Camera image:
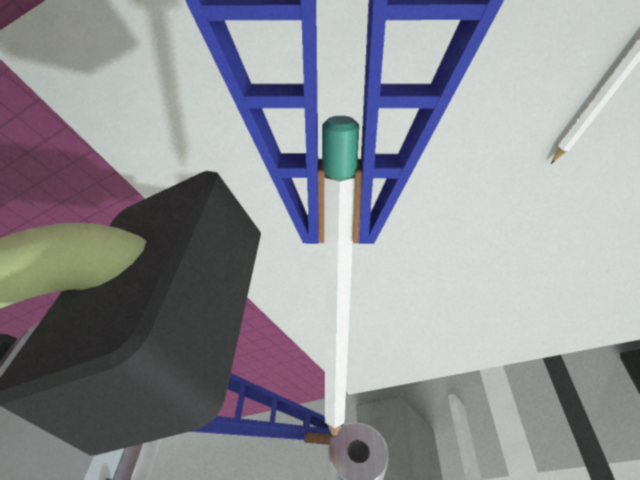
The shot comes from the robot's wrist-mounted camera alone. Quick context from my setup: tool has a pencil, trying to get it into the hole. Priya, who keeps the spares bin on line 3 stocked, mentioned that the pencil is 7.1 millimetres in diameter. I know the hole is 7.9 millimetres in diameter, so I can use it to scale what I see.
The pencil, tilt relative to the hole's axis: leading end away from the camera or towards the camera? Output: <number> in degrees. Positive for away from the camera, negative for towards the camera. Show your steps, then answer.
If it were straight, the pencil would be seen about 26° from end-on
It's seen about 29° from end-on
Its tail end leans 29 - 26 = 3° away from the camera, so its leading end points towards the camera
Answer: -3

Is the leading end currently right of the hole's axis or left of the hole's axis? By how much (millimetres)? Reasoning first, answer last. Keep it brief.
Leading end at x=334, y=437, hole at x=358, y=451
Gap along the axis ≈ 4.7 mm
Pushed straight in, it lands at x=333, y=443
Its miss has a component of 26.1 px left
Scale that way ≈ 2.89 px/mm
Offset = 26.1 / 2.89 = 9.0 mm
Answer: Left, 9.0 mm

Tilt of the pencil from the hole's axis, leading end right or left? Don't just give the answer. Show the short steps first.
Leading end at x=334, y=437
50 mm back along its center line: x=336, y=339
If it were straight, that would be at x=345, y=348
The difference has a component of 10.4 px left
At about 3.7 px/mm, that's 10.4 / 3.7 = 2.8 mm
Its tail end leans asin(2.8 / 50) = 3° that way, so its leading end points right
Answer: Right
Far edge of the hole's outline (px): x=360, y=440
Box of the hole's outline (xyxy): [347, 440, 369, 463]
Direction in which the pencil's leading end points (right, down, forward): [0.00, 0.81, 0.59]
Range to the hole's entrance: 16.0 cm
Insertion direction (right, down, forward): [-0.04, 0.78, 0.63]
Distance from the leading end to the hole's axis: 9.1 mm
